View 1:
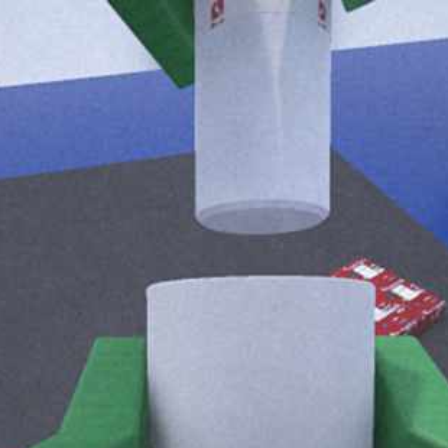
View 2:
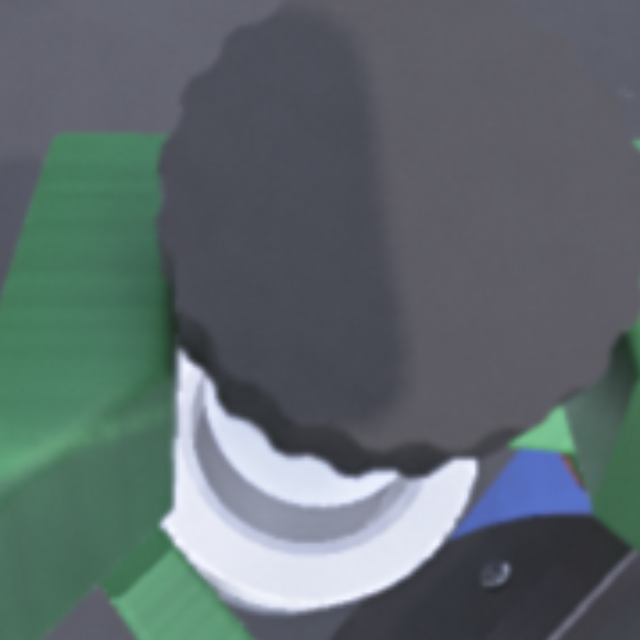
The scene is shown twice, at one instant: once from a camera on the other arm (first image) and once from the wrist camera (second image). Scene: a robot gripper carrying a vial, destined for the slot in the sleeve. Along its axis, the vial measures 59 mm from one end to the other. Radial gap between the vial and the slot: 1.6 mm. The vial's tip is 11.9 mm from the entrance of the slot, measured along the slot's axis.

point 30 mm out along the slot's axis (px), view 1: [258, 118]
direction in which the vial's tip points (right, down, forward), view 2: [-0.03, 0.35, 0.94]
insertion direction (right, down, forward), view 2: [-0.03, 0.35, 0.94]
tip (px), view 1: [261, 222]
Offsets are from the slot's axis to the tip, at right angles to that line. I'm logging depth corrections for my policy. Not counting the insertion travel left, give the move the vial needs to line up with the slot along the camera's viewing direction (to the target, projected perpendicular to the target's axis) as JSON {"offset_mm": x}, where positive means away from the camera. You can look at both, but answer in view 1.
{"offset_mm": -1}
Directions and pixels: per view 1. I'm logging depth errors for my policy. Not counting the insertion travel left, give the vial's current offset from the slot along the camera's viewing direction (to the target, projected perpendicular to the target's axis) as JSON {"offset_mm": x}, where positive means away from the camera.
{"offset_mm": 1}
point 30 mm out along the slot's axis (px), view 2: [334, 363]
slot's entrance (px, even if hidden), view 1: [258, 288]
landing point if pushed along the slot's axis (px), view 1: [261, 288]
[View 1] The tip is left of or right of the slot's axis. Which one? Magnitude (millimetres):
right, 1 mm
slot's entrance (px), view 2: [307, 420]
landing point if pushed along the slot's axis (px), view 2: [307, 411]
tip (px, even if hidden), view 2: [316, 391]
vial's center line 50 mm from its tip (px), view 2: [384, 245]
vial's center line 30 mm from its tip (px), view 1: [262, 51]
